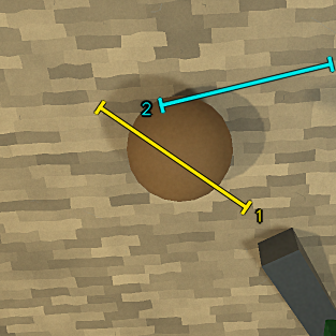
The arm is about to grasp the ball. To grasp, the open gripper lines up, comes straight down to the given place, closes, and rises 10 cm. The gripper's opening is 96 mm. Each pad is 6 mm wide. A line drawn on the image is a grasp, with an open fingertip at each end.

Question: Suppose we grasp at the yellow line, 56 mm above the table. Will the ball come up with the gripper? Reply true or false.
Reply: false
